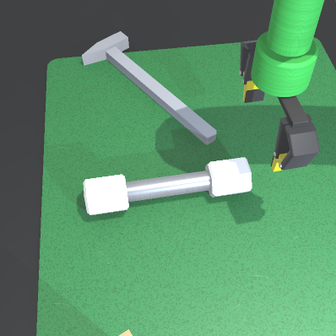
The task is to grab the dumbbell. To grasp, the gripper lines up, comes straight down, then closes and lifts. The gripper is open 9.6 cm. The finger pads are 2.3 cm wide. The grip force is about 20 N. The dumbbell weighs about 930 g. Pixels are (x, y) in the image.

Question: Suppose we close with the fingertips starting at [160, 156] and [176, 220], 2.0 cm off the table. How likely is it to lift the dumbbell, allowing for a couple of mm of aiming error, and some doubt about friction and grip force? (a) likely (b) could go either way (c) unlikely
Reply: b
